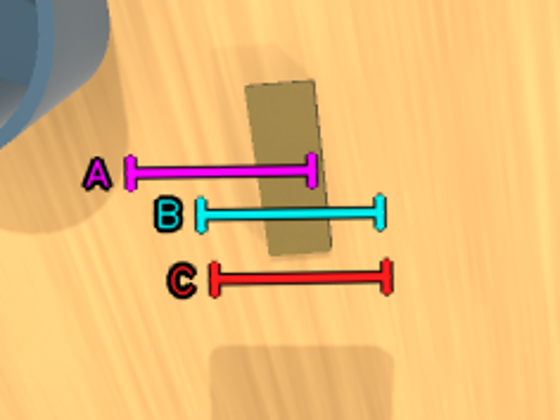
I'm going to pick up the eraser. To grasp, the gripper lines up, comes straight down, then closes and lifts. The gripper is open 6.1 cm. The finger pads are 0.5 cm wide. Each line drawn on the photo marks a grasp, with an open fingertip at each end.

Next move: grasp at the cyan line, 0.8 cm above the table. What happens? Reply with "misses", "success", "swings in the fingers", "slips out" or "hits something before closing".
success
